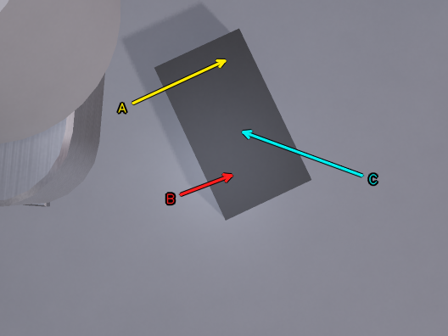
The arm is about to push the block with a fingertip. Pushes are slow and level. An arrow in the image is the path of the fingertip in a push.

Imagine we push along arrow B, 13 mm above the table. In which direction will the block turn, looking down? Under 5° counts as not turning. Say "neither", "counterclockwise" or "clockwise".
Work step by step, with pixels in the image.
The push goes from [180, 194] to [231, 175].
In the image, it goes mostly right.
The center of mass is at [231, 125].
The push's line passes below the center of mass.
Pushing right, below the center of mass, turns it counterclockwise.
Answer: counterclockwise
